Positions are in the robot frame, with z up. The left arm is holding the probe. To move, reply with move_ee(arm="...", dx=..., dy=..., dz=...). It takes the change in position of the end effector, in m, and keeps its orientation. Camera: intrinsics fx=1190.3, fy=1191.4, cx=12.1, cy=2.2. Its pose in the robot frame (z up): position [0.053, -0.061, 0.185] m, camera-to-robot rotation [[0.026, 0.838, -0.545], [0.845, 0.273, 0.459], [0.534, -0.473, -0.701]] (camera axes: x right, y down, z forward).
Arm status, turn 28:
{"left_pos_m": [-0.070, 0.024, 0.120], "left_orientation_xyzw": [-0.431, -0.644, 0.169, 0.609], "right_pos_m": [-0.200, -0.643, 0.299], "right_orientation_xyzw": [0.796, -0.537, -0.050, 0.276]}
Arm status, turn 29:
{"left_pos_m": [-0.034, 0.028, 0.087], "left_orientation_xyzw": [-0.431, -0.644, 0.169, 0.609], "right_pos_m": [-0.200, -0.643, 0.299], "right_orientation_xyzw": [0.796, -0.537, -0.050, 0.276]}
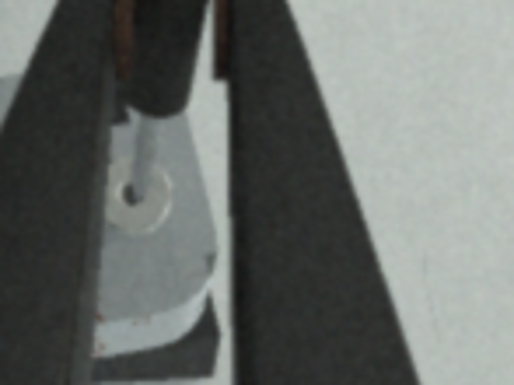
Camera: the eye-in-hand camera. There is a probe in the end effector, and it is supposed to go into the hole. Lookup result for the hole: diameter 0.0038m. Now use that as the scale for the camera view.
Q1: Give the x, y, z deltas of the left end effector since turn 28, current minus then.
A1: [0.036, 0.004, -0.033]
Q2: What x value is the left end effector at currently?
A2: -0.034 m
